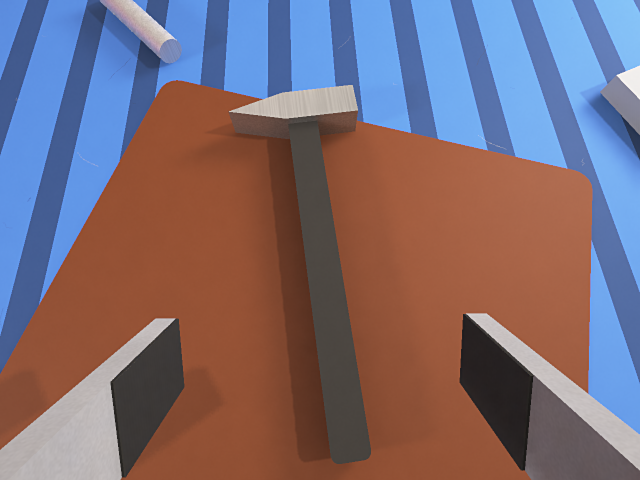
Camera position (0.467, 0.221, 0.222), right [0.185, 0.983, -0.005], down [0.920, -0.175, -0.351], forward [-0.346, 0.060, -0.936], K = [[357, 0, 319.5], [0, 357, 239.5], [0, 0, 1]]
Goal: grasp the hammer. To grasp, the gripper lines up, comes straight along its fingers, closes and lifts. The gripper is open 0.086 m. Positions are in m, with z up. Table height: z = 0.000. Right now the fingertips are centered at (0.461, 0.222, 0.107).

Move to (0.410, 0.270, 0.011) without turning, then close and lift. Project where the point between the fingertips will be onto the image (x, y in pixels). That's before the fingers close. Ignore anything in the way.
(382, 260)

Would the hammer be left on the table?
Yes

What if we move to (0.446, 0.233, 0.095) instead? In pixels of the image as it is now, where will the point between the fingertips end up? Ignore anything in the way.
(341, 303)

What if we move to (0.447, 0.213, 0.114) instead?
(282, 306)

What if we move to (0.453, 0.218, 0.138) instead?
(297, 312)

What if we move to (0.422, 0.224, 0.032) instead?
(311, 285)
